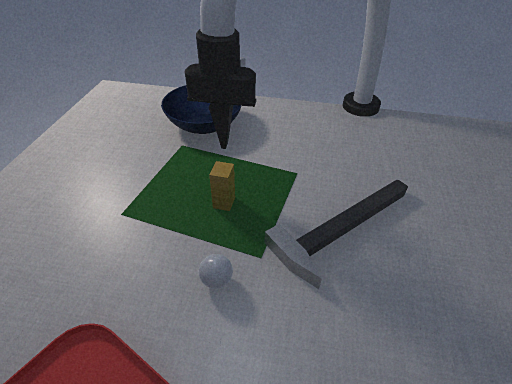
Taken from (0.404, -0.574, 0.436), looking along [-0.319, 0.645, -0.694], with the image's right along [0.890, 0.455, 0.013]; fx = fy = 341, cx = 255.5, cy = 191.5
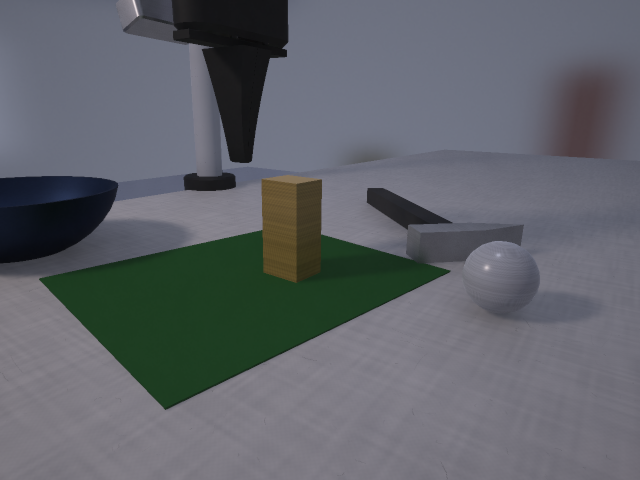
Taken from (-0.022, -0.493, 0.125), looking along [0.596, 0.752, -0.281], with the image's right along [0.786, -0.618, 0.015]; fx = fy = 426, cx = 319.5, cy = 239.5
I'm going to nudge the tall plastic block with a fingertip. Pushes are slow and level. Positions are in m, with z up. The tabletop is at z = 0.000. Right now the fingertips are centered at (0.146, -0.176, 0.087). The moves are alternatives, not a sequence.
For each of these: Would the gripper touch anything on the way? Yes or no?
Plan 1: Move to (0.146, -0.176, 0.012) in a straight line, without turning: No
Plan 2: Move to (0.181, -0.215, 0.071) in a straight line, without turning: Yes
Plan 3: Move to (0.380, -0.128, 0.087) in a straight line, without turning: No
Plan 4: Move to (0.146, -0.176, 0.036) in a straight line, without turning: No
